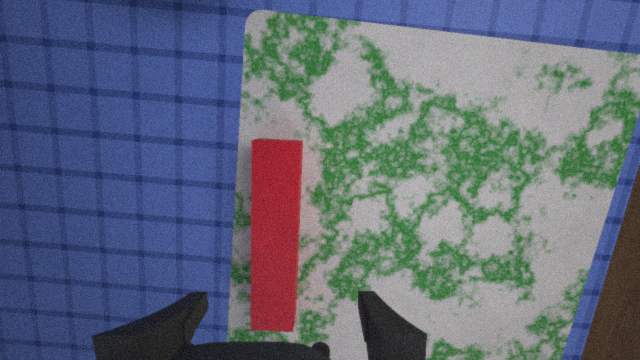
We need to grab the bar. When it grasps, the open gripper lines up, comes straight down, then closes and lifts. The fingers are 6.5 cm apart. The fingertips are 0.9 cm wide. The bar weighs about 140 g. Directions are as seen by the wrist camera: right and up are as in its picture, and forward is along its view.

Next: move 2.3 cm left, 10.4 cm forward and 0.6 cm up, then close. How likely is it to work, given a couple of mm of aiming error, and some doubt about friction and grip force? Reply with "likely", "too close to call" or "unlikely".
too close to call

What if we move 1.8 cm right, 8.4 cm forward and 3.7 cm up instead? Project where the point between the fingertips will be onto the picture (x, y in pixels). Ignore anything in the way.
(323, 200)

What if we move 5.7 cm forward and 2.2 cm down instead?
(294, 297)

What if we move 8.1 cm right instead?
(469, 299)

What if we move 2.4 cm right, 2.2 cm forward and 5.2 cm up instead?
(335, 179)

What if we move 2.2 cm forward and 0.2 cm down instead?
(288, 285)

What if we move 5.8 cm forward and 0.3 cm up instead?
(294, 257)

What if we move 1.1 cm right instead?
(308, 300)

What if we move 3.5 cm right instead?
(363, 299)
